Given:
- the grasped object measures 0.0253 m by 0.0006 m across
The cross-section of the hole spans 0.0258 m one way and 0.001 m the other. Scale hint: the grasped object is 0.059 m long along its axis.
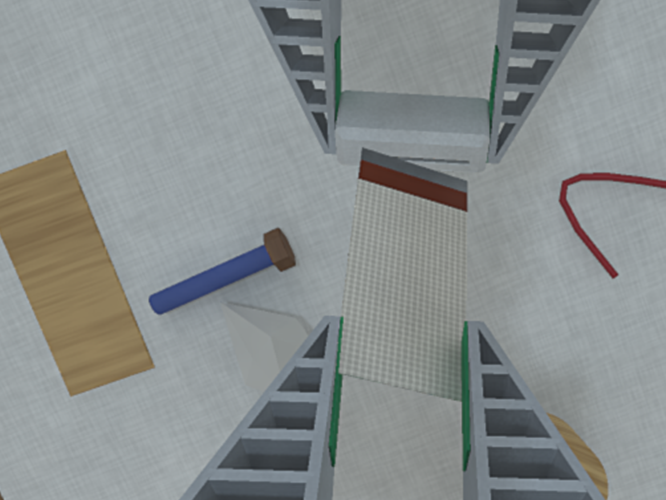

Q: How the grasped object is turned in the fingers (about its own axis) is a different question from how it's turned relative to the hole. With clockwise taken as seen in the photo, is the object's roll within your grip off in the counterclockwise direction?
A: No
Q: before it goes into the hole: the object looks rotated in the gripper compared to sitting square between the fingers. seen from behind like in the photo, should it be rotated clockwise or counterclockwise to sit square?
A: counterclockwise
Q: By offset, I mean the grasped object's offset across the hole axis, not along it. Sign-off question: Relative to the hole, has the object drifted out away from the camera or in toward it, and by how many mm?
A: In toward the camera, 11.7 mm
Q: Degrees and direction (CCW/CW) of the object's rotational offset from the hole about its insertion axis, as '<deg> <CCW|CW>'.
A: 18 CW
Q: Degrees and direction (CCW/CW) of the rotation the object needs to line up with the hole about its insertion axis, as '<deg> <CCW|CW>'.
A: 18 CCW
